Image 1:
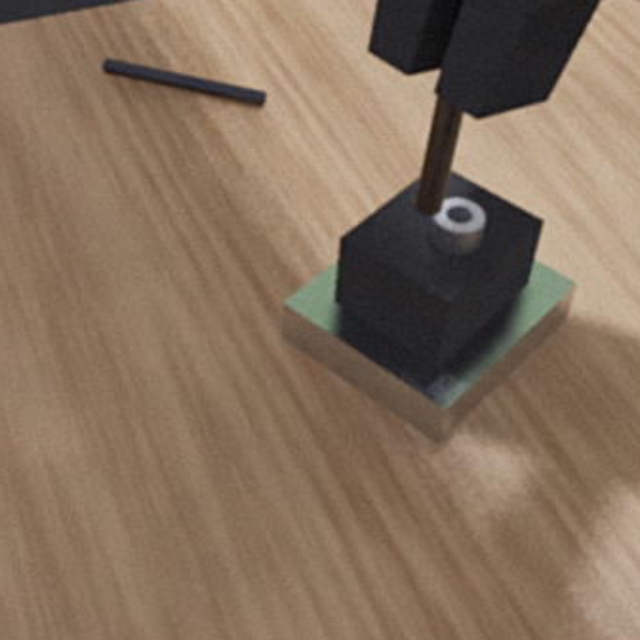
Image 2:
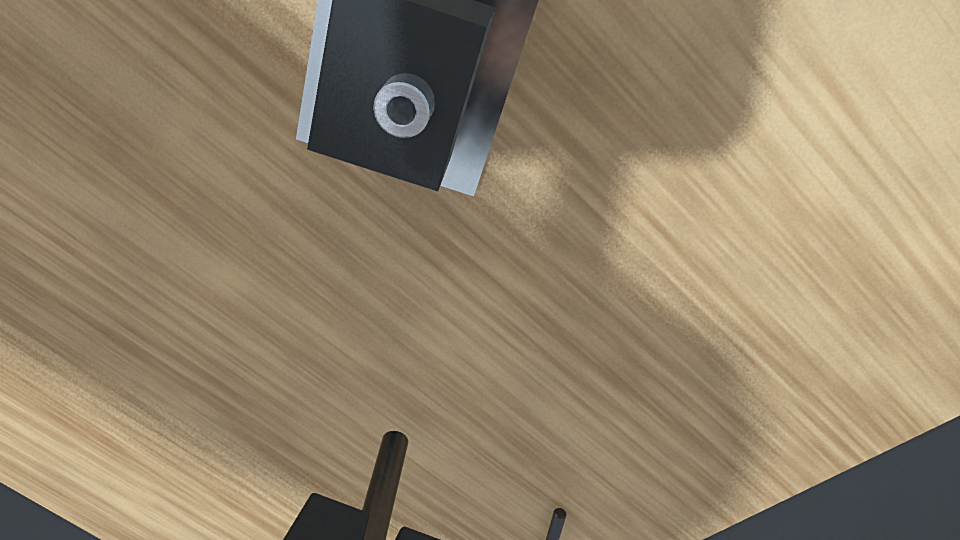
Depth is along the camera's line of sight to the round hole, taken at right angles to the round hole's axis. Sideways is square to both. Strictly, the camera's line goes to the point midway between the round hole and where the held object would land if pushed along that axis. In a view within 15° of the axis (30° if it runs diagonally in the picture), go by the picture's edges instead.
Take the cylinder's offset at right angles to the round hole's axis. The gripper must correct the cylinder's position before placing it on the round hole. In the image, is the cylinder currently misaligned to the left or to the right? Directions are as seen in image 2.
To the right

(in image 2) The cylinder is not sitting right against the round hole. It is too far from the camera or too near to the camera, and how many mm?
Too far from the camera, by 40 mm.

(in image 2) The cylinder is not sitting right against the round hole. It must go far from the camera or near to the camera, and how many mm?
Near to the camera, by 40 mm.

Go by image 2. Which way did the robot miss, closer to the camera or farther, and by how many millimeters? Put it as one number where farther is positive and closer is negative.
+40 mm

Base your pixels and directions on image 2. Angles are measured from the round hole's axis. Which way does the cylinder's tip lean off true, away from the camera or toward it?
Away
